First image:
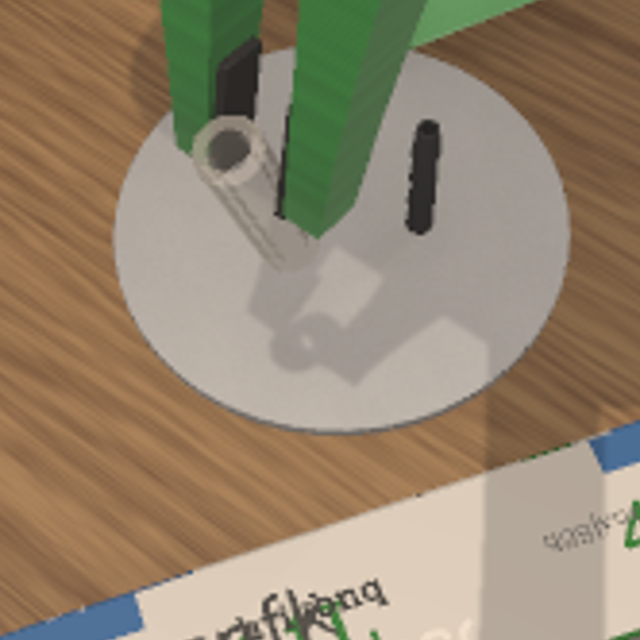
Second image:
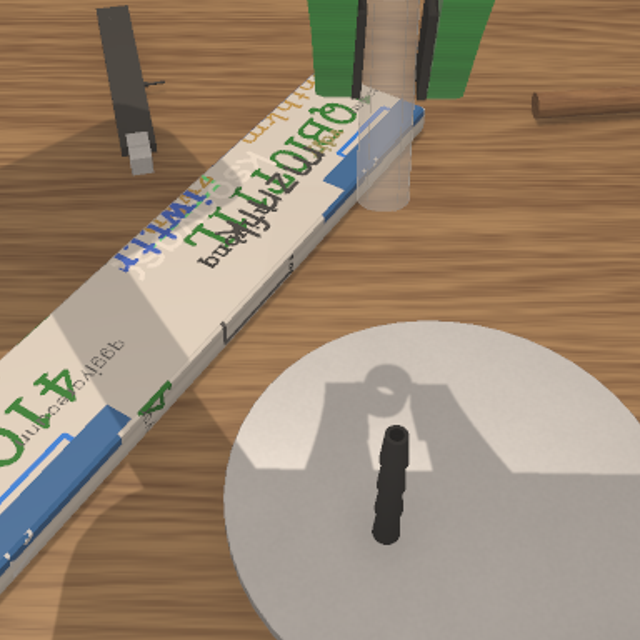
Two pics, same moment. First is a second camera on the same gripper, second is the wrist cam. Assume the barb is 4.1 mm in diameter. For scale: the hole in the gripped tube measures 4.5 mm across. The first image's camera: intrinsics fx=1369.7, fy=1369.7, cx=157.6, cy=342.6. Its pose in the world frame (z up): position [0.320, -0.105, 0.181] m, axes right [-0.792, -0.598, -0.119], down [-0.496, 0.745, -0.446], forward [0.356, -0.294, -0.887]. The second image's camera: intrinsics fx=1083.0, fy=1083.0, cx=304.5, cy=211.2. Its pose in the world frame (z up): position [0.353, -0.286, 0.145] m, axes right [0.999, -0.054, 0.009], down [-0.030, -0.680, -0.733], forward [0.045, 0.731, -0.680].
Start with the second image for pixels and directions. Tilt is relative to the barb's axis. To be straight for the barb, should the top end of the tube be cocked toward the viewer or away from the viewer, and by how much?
Toward the viewer, 16°
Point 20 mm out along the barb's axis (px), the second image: (408, 335)
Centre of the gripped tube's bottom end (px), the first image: (289, 242)
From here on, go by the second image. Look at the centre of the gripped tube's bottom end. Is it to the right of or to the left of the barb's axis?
Left
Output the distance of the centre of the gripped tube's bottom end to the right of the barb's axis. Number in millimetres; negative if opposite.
-4.9
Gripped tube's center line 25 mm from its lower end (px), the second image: (389, 33)
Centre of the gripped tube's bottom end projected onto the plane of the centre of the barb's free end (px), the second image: (377, 266)
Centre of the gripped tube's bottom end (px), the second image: (382, 201)
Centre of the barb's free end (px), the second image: (396, 434)
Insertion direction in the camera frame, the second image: [-0.01, 0.73, 0.68]
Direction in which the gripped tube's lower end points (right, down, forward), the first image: [0.29, 0.23, 0.93]
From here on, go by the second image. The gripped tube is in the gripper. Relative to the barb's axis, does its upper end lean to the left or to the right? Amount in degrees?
Left, 2°
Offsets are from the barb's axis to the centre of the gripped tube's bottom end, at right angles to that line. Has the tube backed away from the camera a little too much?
Yes
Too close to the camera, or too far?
Too far.
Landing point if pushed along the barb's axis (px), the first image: (293, 296)
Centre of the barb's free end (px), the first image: (428, 129)
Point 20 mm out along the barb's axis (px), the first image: (437, 32)
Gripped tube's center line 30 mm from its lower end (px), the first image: (229, 152)
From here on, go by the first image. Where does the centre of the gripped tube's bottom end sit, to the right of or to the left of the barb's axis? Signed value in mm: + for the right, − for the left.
-17.0
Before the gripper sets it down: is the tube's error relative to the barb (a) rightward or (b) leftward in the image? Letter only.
b
